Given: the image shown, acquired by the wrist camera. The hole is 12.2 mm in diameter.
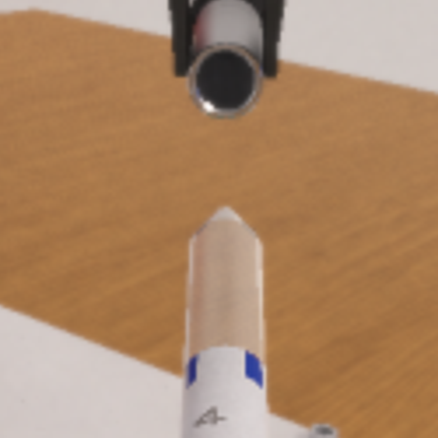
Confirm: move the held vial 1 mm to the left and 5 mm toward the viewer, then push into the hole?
Not yet. Swing the held vial's rear end 9° toward the viewer, pivoting on its tip. Then make that move, and guide it straight in.
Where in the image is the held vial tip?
[225, 214]
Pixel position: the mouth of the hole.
[225, 82]
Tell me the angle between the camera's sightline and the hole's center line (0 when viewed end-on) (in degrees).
17
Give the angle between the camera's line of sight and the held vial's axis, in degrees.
32
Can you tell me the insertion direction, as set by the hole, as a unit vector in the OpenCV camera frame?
[0.02, -0.57, 0.82]
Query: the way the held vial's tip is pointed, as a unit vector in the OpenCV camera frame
[0.00, -0.69, 0.72]
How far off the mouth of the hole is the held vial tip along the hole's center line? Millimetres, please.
56 mm
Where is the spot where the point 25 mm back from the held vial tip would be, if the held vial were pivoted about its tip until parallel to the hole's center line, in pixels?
[222, 282]
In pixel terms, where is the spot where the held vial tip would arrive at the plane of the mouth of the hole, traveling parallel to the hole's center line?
[229, 107]
